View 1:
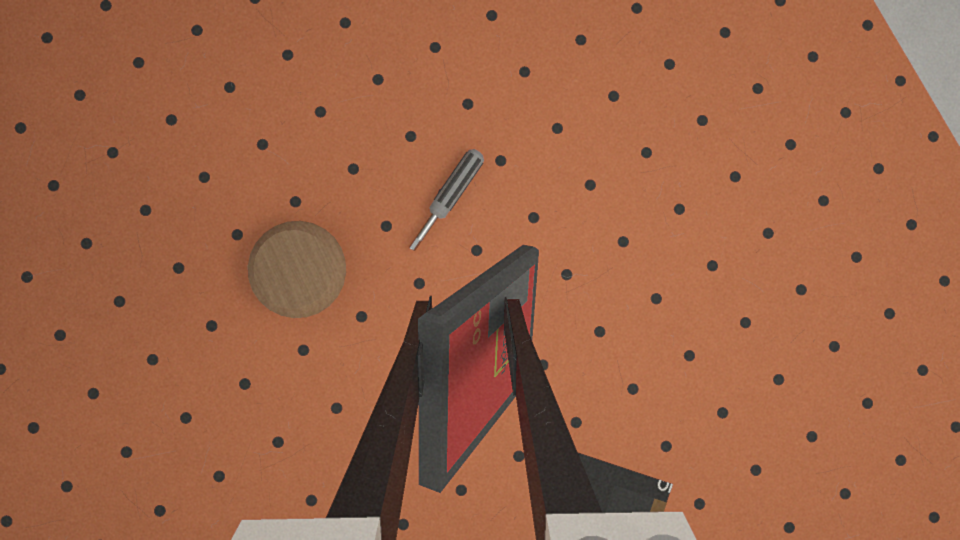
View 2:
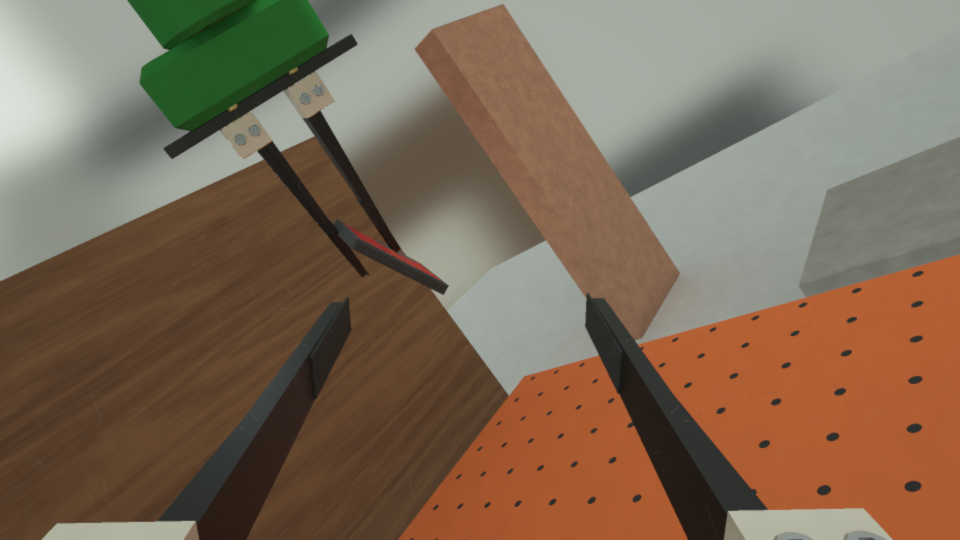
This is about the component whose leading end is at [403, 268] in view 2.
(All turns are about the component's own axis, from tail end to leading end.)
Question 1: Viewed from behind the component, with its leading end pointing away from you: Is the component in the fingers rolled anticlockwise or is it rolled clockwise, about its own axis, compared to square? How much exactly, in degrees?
Clockwise, 26.6 deg
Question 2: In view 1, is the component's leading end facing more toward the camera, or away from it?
Away
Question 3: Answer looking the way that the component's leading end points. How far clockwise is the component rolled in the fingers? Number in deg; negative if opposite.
26.6
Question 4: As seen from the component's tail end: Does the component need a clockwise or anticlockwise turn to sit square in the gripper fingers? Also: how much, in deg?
Anticlockwise, 26.6 deg
